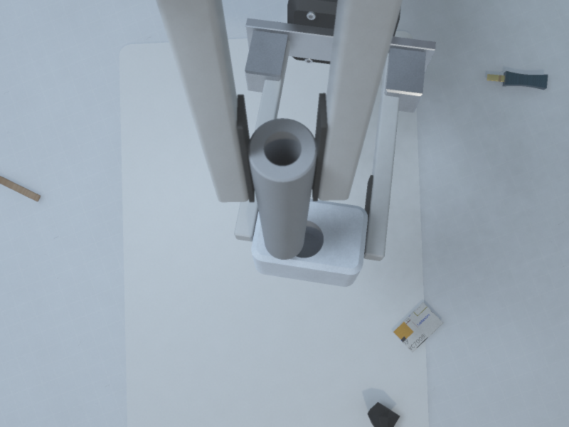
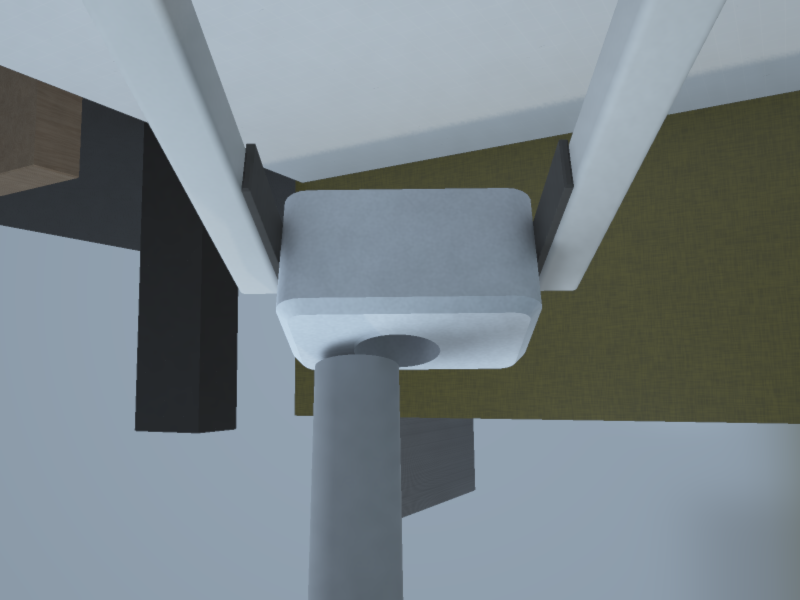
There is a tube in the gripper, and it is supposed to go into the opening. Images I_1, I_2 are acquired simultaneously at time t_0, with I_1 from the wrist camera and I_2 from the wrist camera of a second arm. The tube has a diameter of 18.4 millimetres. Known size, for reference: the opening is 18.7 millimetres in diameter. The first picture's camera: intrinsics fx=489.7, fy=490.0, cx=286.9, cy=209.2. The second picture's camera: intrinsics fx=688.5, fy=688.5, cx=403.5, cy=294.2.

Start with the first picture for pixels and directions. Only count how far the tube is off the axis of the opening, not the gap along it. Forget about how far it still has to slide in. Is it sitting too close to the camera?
Yes
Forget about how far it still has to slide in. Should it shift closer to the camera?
No
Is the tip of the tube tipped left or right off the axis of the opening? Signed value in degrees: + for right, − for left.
0
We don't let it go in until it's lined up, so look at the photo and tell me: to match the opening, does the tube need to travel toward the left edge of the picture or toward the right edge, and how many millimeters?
Toward the right edge, 9.1 mm
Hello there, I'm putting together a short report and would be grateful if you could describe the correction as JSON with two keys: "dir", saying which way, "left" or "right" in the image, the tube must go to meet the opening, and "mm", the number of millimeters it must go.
{"dir": "right", "mm": 9.1}
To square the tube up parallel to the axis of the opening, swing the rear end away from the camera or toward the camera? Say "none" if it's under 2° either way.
away
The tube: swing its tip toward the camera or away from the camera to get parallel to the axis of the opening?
toward
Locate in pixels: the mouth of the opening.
(303, 238)
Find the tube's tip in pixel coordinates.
(284, 240)
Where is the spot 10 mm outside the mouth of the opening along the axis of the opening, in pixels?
(304, 231)
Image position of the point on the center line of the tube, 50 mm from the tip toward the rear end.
(283, 208)
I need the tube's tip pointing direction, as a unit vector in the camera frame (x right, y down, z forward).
[0.00, 0.30, 0.96]
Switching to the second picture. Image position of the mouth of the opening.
(397, 351)
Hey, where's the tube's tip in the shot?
(357, 367)
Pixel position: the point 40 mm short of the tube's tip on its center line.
(355, 563)
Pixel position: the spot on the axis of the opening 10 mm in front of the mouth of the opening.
(397, 395)
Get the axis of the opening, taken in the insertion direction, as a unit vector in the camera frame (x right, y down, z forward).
[-0.01, -0.89, 0.45]
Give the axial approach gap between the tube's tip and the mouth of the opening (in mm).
2.4 mm
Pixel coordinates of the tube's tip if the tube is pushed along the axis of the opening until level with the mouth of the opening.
(357, 357)
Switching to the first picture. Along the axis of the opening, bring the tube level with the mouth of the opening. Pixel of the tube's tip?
(284, 241)
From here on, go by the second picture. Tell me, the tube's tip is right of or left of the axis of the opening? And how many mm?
left, 8.7 mm
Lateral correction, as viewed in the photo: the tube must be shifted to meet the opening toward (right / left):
Right
